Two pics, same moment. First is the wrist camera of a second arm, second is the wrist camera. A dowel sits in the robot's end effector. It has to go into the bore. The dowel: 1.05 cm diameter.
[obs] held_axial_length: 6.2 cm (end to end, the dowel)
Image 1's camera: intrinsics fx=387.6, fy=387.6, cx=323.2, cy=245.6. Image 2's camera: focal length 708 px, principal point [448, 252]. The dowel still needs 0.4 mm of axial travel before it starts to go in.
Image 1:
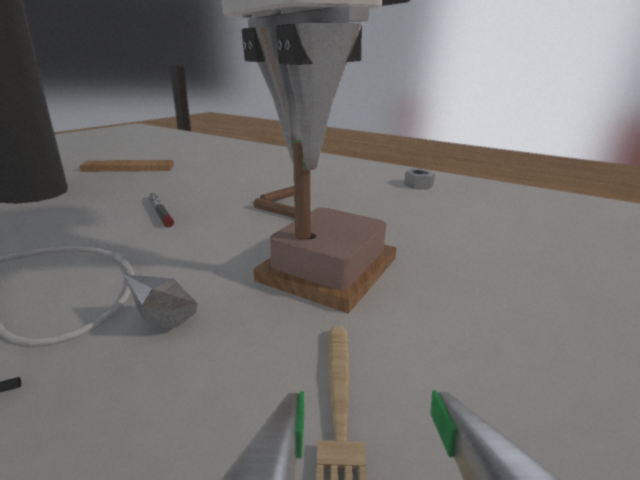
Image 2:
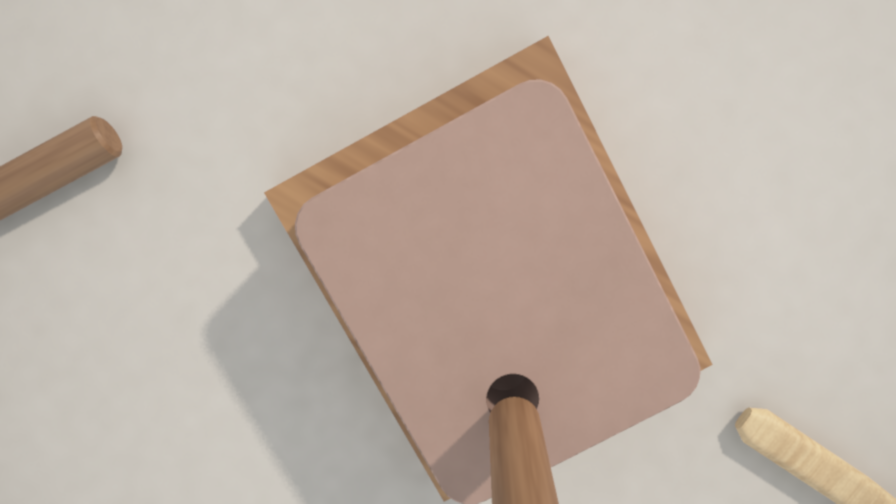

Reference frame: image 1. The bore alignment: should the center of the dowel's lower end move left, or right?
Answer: Right
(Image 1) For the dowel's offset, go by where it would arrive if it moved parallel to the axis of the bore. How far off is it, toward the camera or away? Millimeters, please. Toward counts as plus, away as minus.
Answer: +2.5 mm
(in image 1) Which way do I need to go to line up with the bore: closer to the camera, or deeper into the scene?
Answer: Deeper into the scene.
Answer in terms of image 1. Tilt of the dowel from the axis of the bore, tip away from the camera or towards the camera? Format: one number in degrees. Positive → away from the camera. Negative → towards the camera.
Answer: -3
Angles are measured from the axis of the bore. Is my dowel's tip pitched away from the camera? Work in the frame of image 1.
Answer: No.
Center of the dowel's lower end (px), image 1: [303, 237]
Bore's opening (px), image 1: [308, 236]
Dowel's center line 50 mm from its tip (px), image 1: [301, 162]
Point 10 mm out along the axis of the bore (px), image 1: [308, 222]
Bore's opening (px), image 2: [512, 399]
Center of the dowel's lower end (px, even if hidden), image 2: [514, 419]
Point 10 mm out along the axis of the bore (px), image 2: [518, 417]
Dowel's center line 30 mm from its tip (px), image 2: [523, 490]
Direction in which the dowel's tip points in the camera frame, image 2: [0.04, -0.16, 0.99]
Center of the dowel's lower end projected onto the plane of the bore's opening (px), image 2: [513, 419]
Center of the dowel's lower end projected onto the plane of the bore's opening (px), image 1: [302, 237]
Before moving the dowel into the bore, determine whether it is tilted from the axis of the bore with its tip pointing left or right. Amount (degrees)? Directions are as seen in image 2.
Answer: Right, 3°
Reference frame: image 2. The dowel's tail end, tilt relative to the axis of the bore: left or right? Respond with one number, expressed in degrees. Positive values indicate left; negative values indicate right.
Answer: +3
